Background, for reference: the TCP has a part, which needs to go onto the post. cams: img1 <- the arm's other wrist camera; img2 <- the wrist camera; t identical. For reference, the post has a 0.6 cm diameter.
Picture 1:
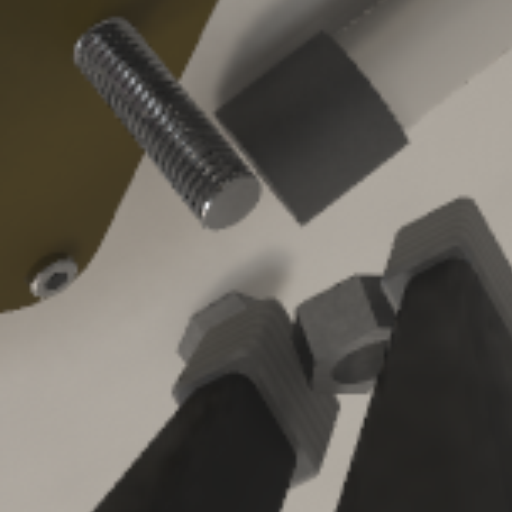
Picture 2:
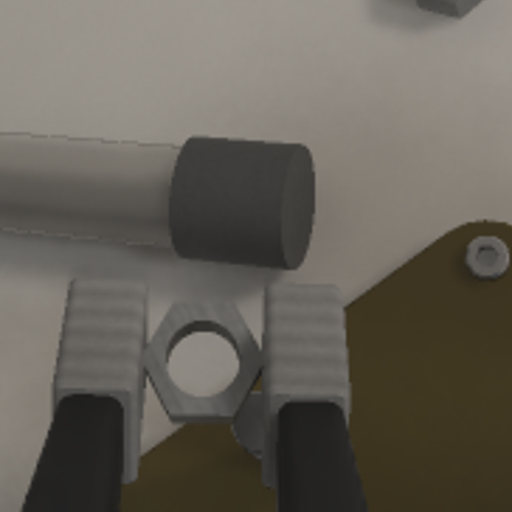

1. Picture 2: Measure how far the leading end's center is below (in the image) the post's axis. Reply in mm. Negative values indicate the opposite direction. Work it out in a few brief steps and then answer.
Leading end at (203, 368), post at (259, 421)
Gap along the axis ≈ 12.8 mm
Pushed straight on, it lands at (240, 397)
Its miss has a component of 24.5 px toward the top of the picture
Scale that way ≈ 10.69 px/mm
Offset = 24.5 / 10.69 = 2.3 mm
Final answer: -2.3
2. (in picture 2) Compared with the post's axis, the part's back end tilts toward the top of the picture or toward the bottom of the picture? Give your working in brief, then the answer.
Leading end at (203, 368)
10 mm back along its center line: (202, 347)
If it were straight, that would be at (170, 342)
The difference has a component of 6.2 px toward the bottom of the picture
At about 11.89 px/mm, that's 6.2 / 11.89 = 0.5 mm
Its back end leans asin(0.5 / 10) = 3° that way, so its leading end points toward the top of the picture
Final answer: Down
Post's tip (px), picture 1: (232, 205)
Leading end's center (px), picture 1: (350, 306)
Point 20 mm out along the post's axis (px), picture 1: (373, 381)
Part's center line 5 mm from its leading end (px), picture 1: (371, 360)
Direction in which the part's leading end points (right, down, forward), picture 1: [-0.36, -0.80, 0.47]
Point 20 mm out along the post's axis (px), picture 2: (200, 375)
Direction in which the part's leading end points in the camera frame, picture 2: [-0.01, 0.47, 0.88]
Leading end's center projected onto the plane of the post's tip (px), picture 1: (262, 197)
